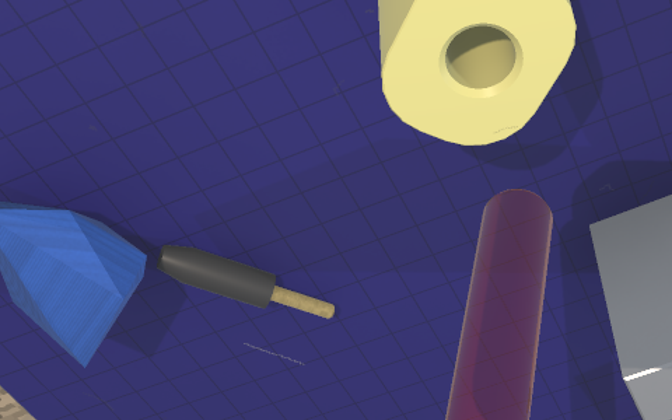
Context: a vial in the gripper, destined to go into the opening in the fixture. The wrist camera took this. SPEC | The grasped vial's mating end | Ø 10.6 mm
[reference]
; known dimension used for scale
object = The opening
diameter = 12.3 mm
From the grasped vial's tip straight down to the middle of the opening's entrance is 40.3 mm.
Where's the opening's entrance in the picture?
[481, 61]
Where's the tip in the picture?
[518, 214]
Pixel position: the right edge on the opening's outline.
[516, 55]
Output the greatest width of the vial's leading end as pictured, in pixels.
63 px
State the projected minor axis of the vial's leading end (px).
50 px
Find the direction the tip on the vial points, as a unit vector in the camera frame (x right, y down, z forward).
[0.13, -0.73, 0.67]
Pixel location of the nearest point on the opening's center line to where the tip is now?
[503, 209]
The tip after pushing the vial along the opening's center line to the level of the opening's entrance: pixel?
[494, 66]
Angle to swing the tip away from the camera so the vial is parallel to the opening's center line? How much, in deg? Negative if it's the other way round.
-3
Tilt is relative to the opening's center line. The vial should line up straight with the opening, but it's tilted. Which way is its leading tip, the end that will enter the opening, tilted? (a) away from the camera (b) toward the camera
a
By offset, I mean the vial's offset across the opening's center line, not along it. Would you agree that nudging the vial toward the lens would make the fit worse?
No
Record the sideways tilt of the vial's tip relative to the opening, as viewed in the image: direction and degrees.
Right, 11°
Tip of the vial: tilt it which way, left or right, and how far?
11° to the left
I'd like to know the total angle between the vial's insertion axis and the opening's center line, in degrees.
11°
